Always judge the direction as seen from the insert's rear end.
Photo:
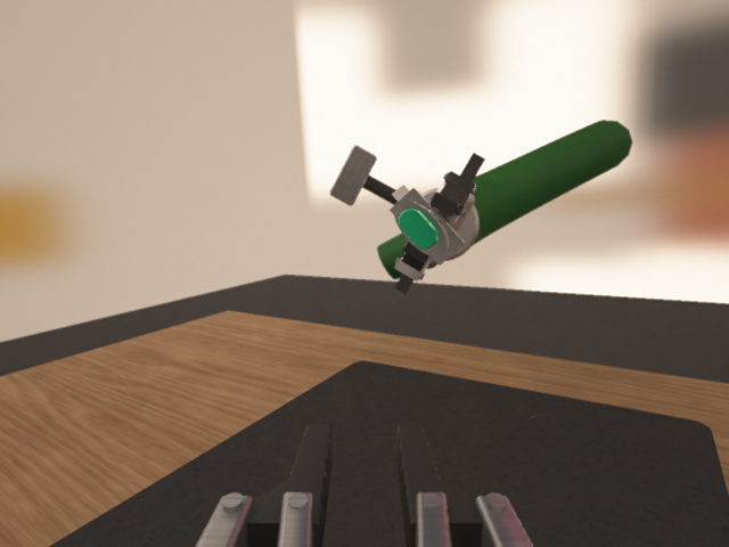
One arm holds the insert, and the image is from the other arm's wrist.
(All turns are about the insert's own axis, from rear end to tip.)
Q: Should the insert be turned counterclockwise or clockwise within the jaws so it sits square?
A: Clockwise
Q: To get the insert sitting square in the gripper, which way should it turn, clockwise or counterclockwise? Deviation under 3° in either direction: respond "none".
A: Clockwise
